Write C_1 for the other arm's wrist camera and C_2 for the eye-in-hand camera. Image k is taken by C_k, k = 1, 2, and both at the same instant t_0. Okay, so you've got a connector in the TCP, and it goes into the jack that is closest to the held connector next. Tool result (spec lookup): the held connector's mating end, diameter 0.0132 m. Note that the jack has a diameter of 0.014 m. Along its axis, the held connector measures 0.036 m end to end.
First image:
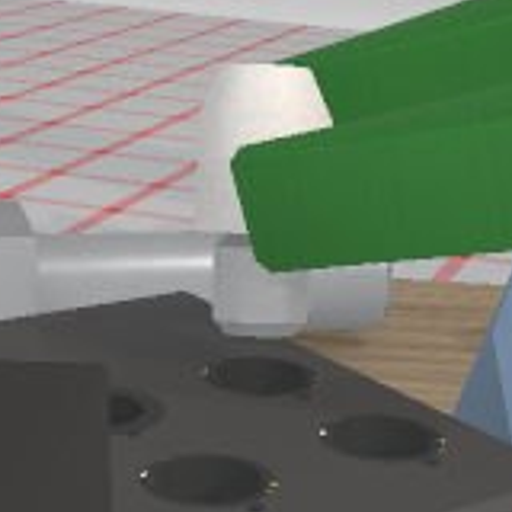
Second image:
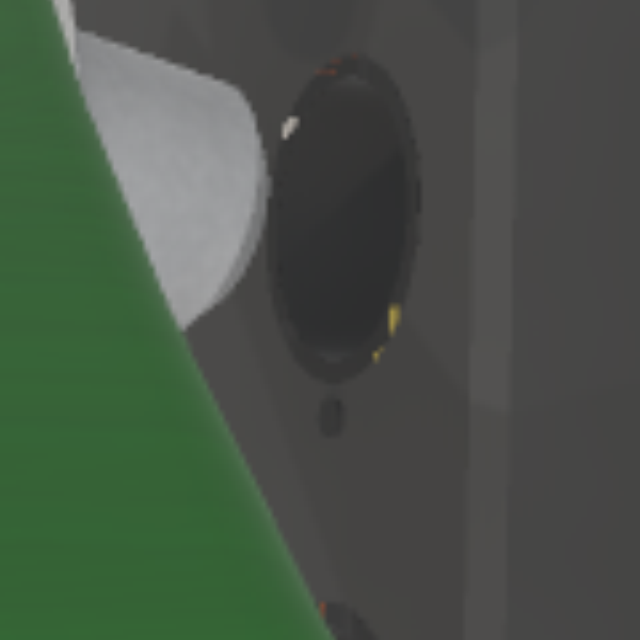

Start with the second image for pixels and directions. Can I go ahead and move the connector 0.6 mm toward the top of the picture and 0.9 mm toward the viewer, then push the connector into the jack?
Not yet. Tilt the connector's back end 12° toward the bottom of the picture and 6° away from the viewer, pivoting on its tip. Then make that move, and push it straight in.
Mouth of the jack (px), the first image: [260, 376]
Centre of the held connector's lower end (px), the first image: [259, 334]
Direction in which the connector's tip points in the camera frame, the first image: [-0.03, 0.99, 0.12]
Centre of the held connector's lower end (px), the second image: [212, 222]
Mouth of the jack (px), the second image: [340, 218]
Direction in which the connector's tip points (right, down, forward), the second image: [0.84, 0.29, 0.46]
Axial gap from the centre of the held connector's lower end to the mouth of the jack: 6.5 mm
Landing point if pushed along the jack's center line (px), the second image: [331, 231]
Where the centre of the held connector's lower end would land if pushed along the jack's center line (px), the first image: [257, 378]

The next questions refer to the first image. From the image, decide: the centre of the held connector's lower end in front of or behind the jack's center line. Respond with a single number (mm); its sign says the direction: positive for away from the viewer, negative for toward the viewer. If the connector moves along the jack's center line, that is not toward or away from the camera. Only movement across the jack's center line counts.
-1.0

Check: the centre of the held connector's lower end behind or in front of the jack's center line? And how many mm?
1.0 mm in front
